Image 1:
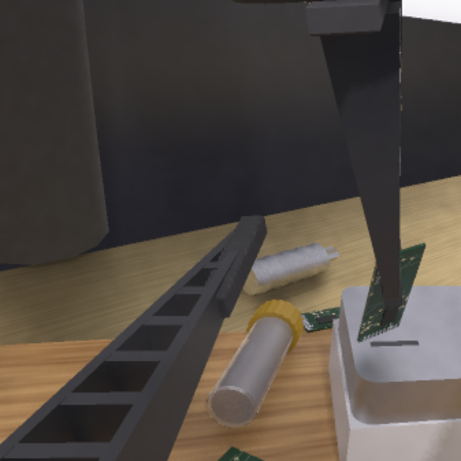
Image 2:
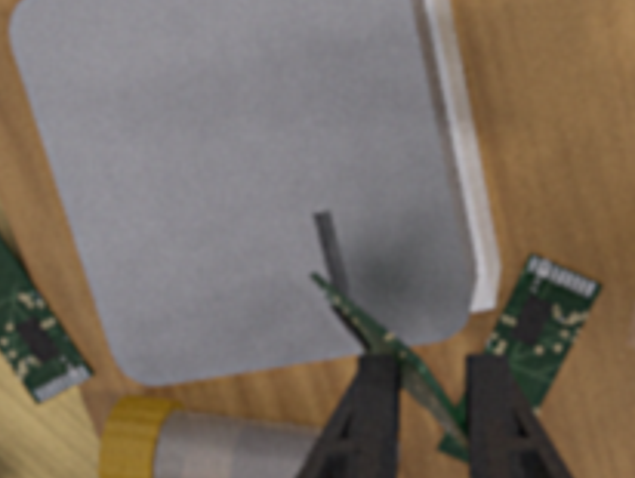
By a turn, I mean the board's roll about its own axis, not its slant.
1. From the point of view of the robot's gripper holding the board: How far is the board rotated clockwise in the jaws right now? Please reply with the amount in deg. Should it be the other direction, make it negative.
-32
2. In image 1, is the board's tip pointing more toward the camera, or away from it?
away
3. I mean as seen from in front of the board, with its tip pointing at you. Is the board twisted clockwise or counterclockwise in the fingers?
clockwise
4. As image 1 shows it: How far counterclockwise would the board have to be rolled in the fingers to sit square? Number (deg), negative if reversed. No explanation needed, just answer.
-32
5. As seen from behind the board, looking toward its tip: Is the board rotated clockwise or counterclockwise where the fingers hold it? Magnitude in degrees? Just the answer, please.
counterclockwise, 32°
